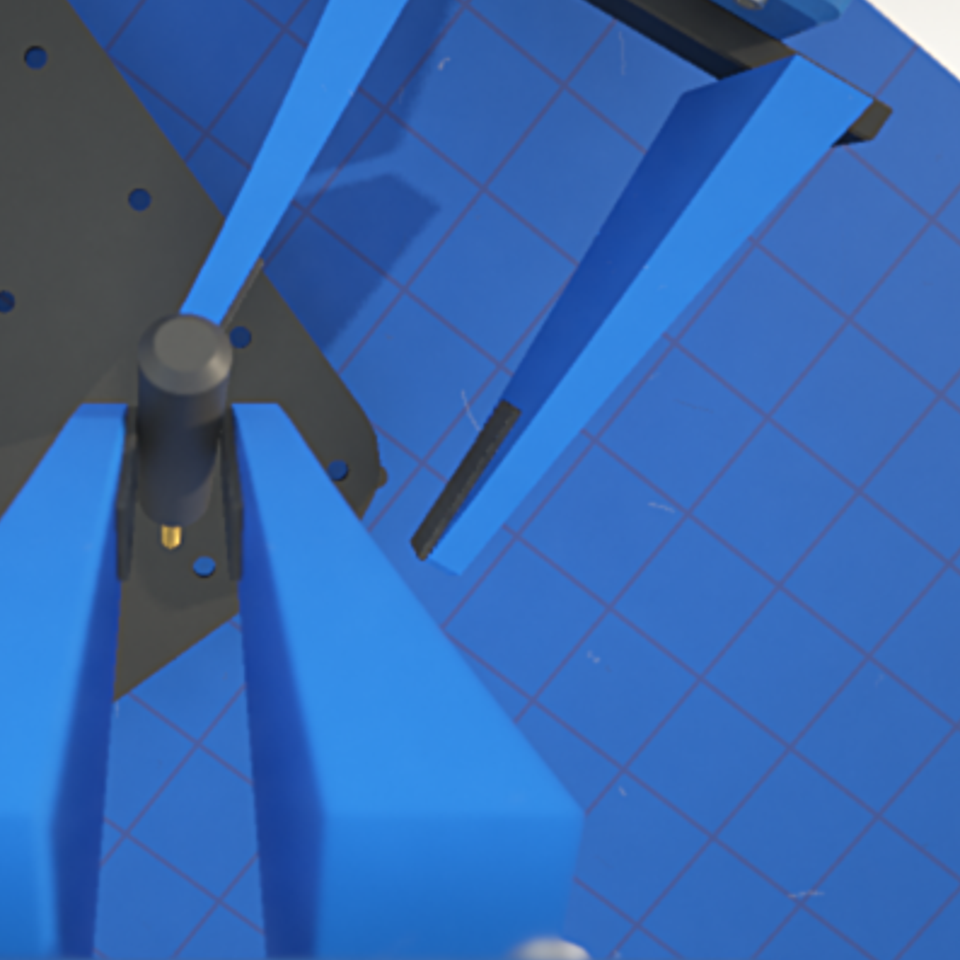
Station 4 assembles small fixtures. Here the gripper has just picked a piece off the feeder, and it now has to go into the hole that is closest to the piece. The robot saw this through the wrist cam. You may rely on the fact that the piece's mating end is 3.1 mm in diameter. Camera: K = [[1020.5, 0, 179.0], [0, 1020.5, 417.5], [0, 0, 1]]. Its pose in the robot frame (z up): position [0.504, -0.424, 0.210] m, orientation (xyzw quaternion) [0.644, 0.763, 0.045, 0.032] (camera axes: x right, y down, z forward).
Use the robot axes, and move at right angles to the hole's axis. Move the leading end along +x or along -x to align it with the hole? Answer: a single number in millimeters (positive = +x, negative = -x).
6
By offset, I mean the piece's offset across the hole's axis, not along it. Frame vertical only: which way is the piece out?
Toward the top
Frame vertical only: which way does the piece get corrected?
Toward the bottom
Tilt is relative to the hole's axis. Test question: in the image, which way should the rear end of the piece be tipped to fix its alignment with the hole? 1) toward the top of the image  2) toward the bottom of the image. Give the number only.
2
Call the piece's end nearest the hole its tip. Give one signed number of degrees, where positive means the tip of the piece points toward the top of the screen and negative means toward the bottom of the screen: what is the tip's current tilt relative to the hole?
-33.5
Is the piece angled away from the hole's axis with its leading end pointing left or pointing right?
left
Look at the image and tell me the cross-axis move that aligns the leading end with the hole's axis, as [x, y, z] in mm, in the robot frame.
[5.6, 7.7, 0.0]
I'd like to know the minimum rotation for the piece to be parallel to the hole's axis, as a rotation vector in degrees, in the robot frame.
[-4, 33, 0]
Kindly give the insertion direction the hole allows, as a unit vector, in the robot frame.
[0.00, 0.00, -1.00]
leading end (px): (170, 547)
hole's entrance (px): (204, 567)
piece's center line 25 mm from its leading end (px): (174, 494)
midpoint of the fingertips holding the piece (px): (179, 437)
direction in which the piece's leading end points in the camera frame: [-0.03, 0.46, 0.89]
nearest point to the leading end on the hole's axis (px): (206, 584)
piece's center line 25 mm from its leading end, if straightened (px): (170, 585)
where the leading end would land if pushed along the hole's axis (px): (170, 533)
